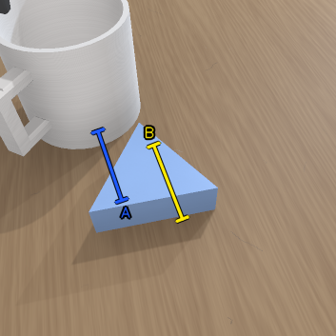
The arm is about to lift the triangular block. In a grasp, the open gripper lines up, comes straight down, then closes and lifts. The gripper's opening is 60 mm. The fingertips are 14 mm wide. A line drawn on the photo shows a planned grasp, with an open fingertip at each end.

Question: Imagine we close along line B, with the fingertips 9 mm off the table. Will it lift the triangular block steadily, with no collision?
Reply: No.
